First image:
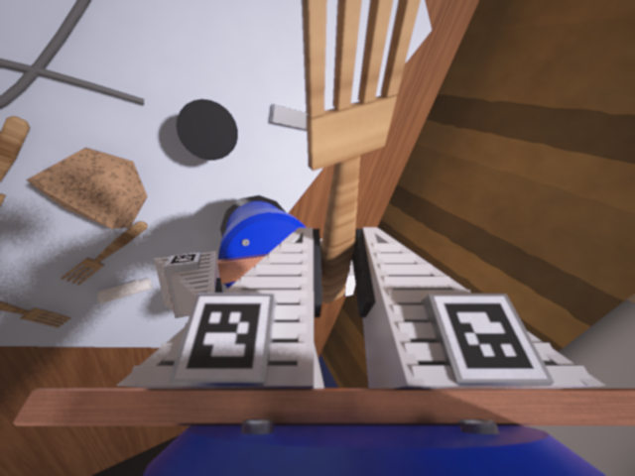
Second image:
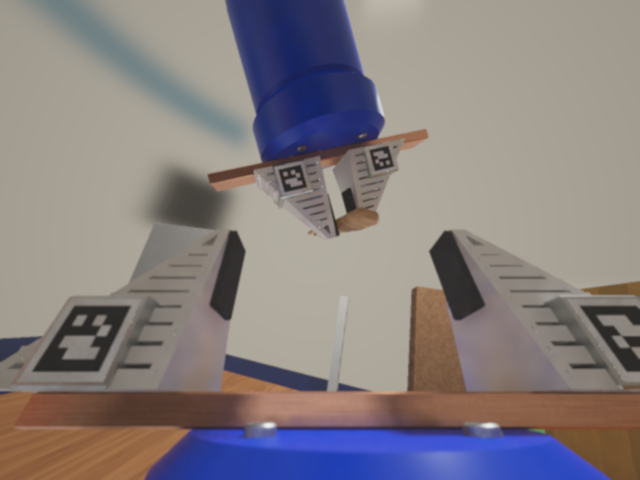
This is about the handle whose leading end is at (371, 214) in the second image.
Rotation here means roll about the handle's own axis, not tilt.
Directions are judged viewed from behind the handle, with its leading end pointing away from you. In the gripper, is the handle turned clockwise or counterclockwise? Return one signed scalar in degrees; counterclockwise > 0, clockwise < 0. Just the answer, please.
29
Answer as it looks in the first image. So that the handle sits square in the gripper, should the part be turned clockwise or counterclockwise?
clockwise
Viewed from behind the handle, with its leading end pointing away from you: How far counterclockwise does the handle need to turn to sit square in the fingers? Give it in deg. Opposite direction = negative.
-29
